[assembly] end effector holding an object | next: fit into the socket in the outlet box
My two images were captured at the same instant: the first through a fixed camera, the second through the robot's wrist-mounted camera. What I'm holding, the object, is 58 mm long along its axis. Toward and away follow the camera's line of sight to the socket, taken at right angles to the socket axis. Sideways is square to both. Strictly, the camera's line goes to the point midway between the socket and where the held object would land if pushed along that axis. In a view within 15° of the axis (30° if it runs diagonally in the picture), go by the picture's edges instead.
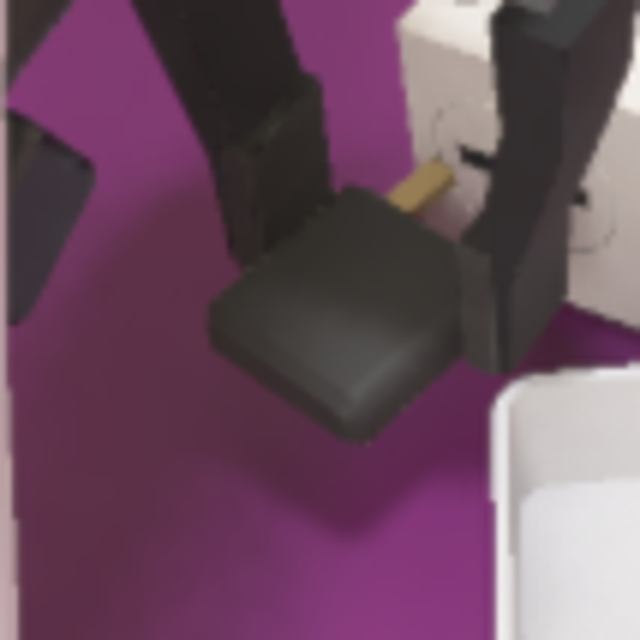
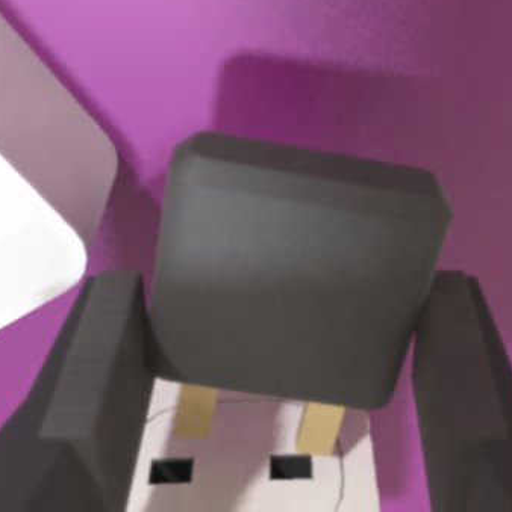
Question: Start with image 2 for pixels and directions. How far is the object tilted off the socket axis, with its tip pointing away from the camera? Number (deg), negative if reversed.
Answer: -1

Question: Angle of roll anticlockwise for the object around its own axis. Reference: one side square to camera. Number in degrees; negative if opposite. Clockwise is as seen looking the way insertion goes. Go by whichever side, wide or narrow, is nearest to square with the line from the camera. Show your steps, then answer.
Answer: Across its tip, its midline runs from (173, 428) to (329, 450)
Square to the camera, that would run from (175, 421) to (328, 457)
So it's rolled about 7° anticlockwise
=> 7

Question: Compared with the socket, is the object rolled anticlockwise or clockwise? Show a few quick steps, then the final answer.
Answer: Across its tip, its midline runs from (173, 428) to (329, 450)
Matched to the socket, that would run from (173, 430) to (329, 447)
So it's rolled about 2° clockwise
=> Clockwise
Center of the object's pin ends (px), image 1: (486, 195)
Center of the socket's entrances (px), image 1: (523, 176)
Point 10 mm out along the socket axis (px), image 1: (497, 209)
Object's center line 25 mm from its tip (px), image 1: (398, 273)
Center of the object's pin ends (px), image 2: (252, 439)
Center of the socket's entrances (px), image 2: (231, 468)
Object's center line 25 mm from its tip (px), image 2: (277, 334)
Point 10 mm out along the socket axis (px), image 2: (228, 431)
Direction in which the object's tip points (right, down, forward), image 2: [-0.20, 0.87, 0.46]
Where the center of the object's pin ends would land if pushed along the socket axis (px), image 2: (253, 466)
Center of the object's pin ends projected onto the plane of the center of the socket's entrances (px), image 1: (505, 171)

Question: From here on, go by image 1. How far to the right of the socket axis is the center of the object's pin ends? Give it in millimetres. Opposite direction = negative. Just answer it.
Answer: -3.4

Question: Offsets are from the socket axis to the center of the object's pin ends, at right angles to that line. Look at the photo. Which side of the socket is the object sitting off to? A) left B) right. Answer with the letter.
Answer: A
